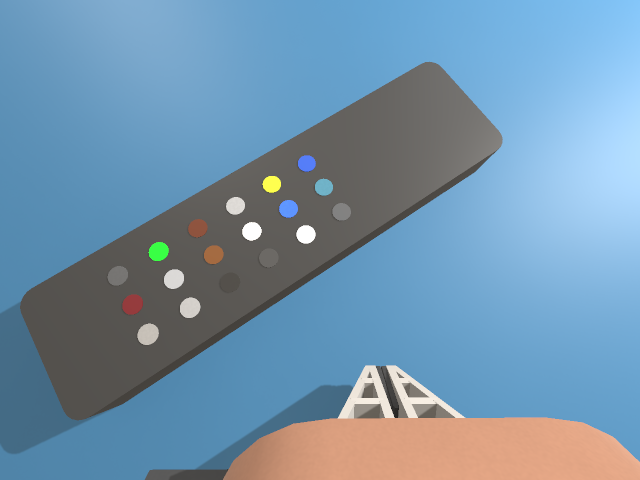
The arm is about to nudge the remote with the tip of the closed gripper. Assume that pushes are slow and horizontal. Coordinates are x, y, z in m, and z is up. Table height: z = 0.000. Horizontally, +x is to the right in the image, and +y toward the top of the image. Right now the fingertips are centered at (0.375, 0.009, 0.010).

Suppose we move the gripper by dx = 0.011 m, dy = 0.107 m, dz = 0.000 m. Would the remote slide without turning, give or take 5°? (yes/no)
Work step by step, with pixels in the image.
The push goes from (380, 372) to (393, 114).
In the image, it goes mostly up.
The center of mass is at (282, 222).
The push's line passes right of the center of mass.
Pushing up, right of the center of mass, turns it counterclockwise.
Answer: no

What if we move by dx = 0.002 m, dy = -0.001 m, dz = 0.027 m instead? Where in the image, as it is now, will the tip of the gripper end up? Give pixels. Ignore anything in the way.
(404, 386)

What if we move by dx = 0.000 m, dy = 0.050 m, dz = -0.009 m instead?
(370, 243)

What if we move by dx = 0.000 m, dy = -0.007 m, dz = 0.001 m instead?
(381, 394)
